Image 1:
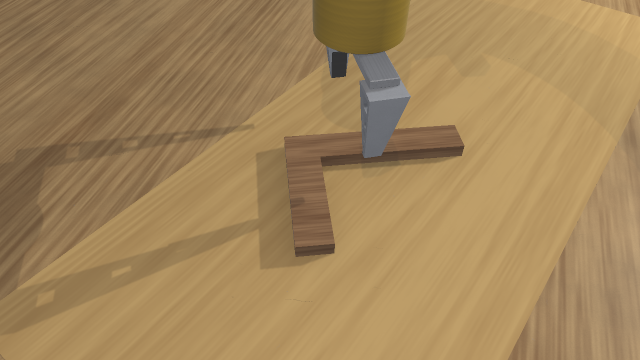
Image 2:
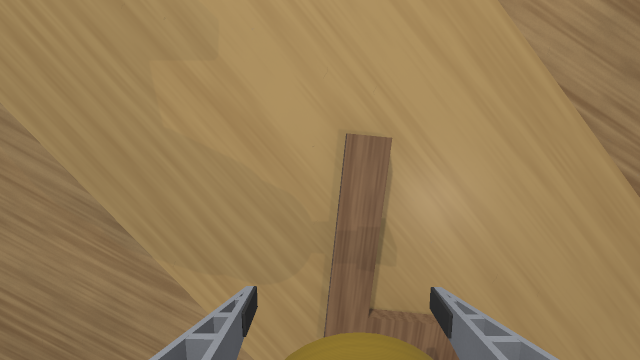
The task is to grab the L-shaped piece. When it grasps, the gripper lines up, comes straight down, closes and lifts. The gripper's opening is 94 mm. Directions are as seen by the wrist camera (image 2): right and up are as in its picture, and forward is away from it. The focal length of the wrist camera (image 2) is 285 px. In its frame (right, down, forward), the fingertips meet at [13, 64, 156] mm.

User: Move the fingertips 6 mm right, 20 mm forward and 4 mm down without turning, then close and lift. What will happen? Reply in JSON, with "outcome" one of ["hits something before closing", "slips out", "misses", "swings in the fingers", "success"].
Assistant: {"outcome": "misses"}

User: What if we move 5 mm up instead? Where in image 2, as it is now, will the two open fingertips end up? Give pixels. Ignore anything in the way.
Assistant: [257, 287] and [429, 288]

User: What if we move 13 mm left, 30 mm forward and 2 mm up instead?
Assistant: [247, 275] and [391, 276]
